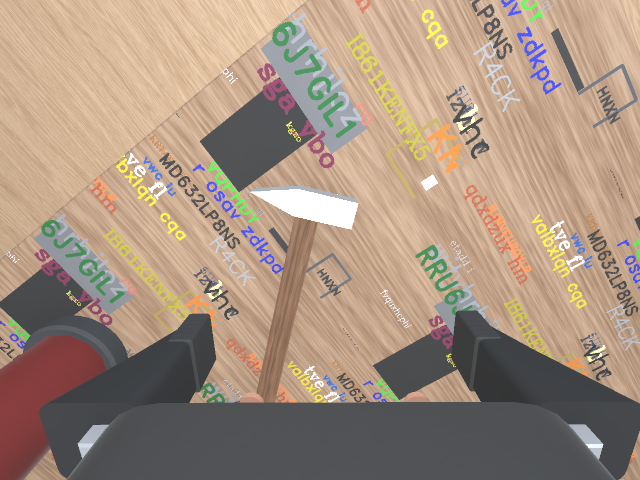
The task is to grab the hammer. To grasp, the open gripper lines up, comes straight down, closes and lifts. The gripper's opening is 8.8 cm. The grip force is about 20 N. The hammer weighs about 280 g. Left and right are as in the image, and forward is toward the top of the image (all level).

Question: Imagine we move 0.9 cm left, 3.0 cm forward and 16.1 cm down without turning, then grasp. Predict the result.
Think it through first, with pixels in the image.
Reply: Open fingertips: [265, 192] and [373, 189]
Their height above the table: 0.6 cm
Way in: a finger hits the hammer at [252, 191].
Answer: A finger hits the hammer on the way in.
